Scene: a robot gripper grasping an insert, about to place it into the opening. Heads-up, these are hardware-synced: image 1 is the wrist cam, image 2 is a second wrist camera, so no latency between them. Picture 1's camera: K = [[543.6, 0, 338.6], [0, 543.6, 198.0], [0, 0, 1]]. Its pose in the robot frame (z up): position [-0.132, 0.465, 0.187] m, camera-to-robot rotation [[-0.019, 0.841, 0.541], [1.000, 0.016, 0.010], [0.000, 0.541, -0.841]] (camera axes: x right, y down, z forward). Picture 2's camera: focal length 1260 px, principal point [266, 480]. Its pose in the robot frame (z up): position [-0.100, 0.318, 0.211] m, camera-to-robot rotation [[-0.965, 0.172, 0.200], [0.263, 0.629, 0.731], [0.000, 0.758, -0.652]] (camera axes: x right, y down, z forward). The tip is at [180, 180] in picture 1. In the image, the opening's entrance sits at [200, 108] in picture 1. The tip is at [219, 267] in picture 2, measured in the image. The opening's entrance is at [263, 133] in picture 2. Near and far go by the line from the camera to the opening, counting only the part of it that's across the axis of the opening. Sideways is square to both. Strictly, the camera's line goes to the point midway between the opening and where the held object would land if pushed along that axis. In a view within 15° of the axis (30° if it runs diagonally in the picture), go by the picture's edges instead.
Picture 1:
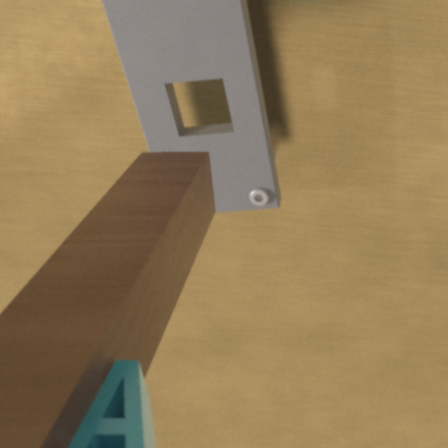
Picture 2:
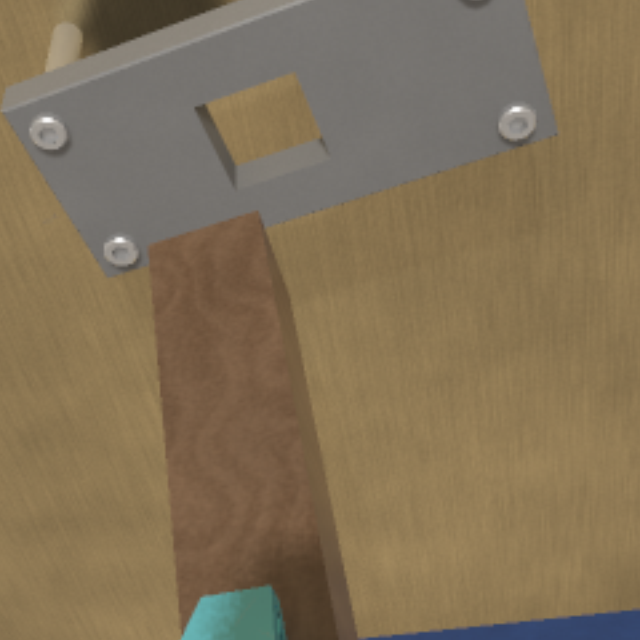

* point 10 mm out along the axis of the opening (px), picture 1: [192, 123]
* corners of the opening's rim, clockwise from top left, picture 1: [164, 83], [222, 78], [234, 132], [179, 136]
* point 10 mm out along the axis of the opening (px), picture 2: [263, 172]
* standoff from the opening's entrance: 29.1 mm
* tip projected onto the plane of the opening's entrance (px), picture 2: [224, 146]
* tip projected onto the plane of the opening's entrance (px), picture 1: [205, 129]
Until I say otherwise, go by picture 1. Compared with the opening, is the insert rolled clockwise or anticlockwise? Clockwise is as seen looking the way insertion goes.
clockwise
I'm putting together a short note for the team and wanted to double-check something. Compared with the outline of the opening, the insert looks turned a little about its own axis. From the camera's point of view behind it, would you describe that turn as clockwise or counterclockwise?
Clockwise
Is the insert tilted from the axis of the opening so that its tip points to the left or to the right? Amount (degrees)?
3 degrees right
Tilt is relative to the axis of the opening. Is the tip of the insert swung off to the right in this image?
Yes.
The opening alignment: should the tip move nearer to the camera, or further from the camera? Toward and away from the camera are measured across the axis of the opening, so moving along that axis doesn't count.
nearer
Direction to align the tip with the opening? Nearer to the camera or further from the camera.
nearer
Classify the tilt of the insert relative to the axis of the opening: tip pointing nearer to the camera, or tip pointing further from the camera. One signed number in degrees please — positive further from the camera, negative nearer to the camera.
6
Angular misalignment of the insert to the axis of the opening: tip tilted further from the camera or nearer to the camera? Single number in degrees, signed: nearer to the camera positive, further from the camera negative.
-6
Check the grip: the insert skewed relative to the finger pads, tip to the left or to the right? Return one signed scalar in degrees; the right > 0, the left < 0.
-1
